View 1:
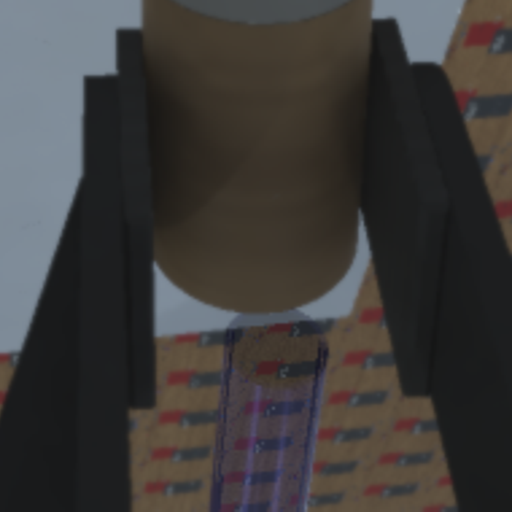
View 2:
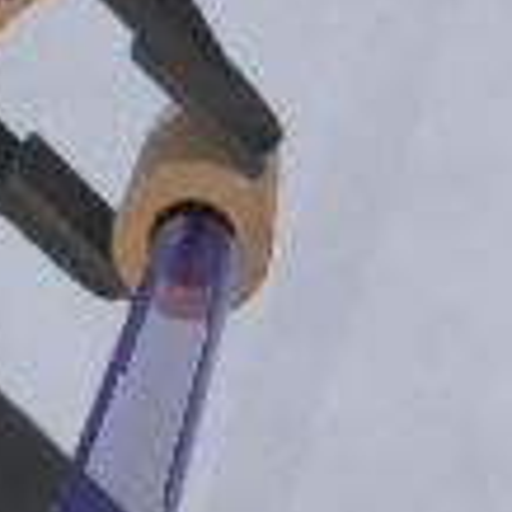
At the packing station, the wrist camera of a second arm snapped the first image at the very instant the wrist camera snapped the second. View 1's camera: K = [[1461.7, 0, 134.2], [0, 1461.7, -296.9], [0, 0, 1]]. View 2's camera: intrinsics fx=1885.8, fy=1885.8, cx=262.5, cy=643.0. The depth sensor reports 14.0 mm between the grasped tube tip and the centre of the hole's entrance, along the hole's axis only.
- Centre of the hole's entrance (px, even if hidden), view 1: [251, 231]
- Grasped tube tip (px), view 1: [276, 345]
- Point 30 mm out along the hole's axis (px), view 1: [247, 454]
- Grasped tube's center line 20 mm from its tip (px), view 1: [260, 485]
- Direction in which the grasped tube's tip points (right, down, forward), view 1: [0.04, -0.90, -0.44]
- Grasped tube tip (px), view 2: [196, 257]
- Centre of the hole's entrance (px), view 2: [192, 243]
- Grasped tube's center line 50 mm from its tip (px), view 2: [140, 435]
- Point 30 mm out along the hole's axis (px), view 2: [174, 320]
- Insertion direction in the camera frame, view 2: [0.03, -0.46, 0.89]
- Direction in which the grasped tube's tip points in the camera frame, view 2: [0.07, -0.49, 0.87]
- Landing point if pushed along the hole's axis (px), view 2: [203, 225]
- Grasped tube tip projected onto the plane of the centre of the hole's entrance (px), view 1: [279, 236]
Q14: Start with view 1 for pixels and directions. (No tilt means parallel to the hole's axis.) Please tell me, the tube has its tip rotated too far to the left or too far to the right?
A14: Too far to the right.
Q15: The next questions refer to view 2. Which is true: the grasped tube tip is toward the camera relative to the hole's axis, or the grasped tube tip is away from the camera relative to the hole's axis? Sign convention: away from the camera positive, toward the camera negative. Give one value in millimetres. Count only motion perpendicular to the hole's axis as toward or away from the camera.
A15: -2
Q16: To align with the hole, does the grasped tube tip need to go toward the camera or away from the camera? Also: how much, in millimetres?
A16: Away, 2 mm
